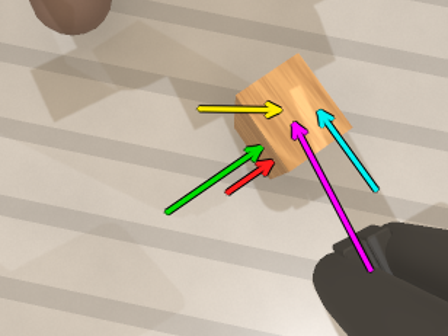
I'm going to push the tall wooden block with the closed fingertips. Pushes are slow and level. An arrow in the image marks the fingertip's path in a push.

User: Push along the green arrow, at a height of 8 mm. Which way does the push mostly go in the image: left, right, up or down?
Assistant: right

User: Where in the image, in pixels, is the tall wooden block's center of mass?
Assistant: (281, 127)

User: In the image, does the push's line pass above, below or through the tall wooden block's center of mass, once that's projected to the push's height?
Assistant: Through it

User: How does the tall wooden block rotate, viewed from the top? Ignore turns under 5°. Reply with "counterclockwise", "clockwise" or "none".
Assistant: none
